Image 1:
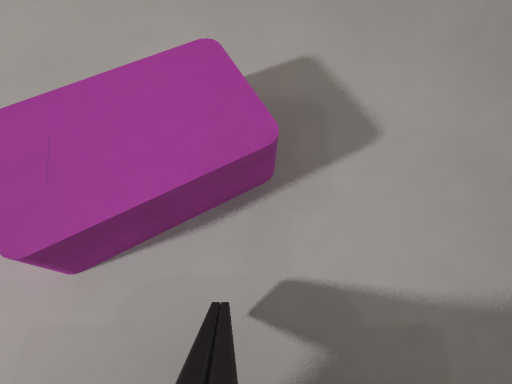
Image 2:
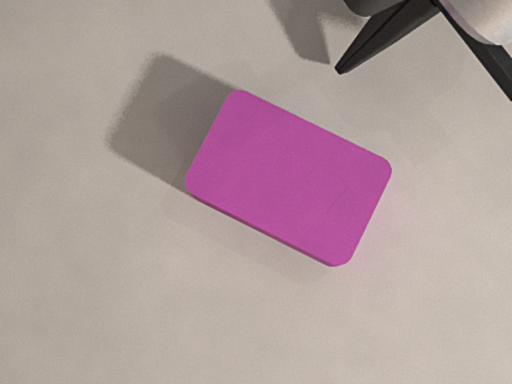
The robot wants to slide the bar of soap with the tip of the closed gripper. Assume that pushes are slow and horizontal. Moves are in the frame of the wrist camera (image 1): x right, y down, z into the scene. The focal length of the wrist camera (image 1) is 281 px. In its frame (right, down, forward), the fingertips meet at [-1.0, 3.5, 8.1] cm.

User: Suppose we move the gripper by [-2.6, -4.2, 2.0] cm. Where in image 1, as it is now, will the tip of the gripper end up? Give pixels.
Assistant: [155, 172]

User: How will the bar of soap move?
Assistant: It slides along with almost no turn.

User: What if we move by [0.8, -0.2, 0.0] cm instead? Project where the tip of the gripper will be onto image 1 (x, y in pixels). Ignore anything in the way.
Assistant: [247, 306]

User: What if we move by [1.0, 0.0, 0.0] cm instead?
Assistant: [256, 312]

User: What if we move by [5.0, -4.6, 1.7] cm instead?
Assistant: [370, 159]

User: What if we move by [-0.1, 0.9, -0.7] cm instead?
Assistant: [214, 360]
